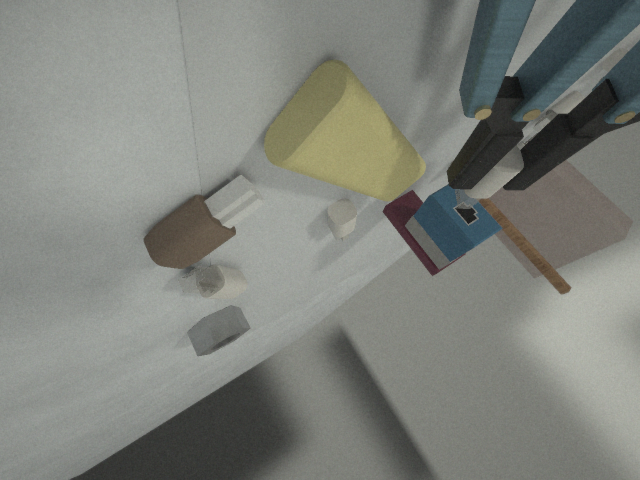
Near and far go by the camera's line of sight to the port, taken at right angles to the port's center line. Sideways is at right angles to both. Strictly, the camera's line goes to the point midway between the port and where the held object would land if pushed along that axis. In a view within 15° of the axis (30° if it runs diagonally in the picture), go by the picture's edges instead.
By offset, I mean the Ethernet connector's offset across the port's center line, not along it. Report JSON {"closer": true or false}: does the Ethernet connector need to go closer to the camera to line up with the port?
{"closer": false}
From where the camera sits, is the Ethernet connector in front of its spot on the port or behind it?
in front
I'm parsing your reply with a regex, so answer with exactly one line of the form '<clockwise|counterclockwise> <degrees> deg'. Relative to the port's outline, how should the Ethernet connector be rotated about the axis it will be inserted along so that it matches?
counterclockwise 33.2 deg
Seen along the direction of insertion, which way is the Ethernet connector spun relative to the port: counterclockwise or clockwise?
It's spun clockwise.
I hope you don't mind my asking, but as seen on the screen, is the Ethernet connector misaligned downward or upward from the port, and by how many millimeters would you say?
Upward, 7.2 mm
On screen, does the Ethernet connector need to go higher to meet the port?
No
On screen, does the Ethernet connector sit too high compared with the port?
Yes
